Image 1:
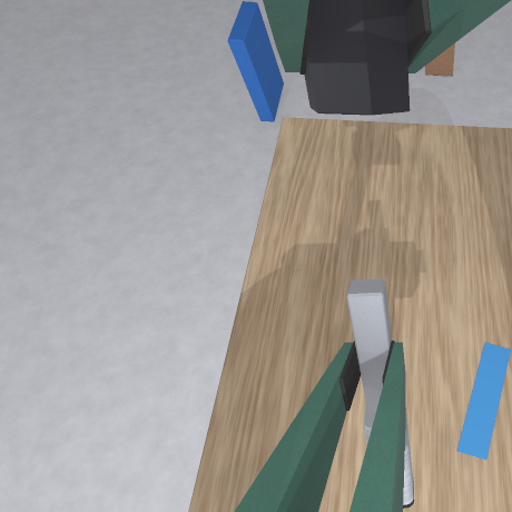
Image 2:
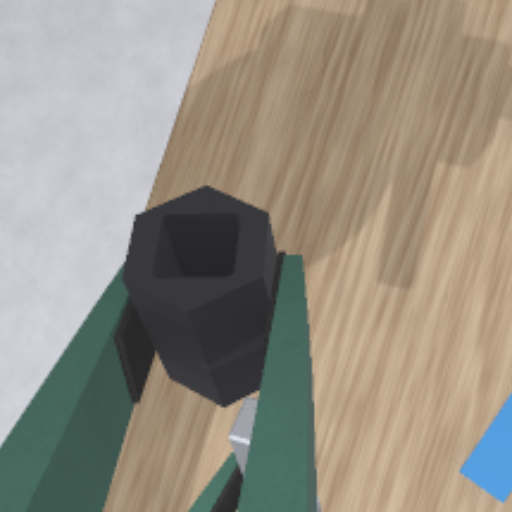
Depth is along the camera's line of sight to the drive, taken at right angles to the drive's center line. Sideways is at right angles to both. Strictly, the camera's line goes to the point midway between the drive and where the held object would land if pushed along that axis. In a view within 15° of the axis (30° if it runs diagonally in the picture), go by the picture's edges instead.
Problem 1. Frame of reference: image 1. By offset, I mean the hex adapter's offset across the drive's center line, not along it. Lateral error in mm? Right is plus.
4.9 mm

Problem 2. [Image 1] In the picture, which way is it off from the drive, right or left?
right

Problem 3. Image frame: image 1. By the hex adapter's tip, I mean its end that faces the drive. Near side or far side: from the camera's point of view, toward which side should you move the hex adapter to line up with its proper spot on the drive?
Far side

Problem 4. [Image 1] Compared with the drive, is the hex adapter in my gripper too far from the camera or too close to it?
It's too close to the camera.

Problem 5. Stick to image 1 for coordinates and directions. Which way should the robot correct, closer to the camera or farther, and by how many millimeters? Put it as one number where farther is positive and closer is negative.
+10.8 mm

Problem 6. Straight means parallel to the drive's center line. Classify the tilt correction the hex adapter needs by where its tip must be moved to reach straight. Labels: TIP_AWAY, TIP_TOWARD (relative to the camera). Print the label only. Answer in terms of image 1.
TIP_TOWARD

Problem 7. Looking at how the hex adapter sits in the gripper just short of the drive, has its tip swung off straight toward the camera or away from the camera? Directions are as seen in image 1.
Its tip has swung 2° away from the camera.

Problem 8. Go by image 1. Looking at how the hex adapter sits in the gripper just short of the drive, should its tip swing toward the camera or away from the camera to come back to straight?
Its tip should swing 2° toward the camera.
